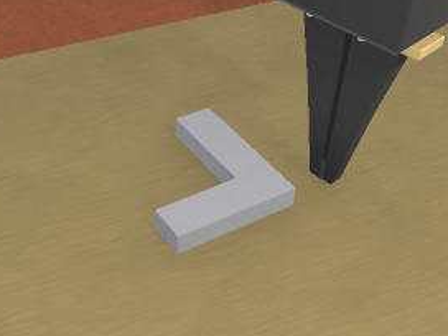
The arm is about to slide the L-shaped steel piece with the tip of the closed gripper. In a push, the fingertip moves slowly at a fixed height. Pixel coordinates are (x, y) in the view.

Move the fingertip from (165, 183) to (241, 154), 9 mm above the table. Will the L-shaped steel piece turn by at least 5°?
Yes.
